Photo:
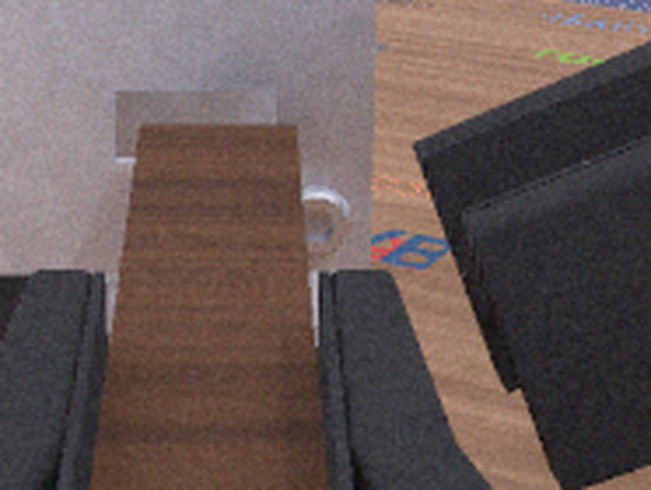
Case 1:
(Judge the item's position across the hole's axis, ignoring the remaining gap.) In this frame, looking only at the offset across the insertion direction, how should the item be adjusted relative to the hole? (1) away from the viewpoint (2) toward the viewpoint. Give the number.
2
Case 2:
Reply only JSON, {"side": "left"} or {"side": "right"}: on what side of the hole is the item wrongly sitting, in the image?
{"side": "right"}
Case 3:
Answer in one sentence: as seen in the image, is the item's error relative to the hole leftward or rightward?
Its error is rightward.
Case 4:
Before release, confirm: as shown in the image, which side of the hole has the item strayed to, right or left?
Right
